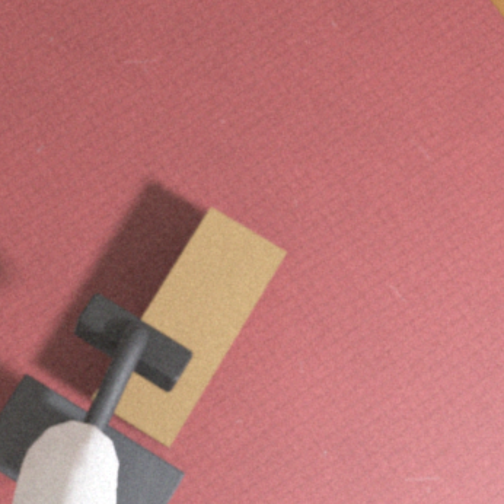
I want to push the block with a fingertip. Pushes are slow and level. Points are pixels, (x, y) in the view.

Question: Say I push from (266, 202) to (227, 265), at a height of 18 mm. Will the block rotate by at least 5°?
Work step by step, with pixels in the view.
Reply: In the view, it goes mostly down.
The center of mass is at (189, 328).
The push's line passes through the center of mass.
Pushing down, through the center of mass, slides it with almost no turn.
Answer: No
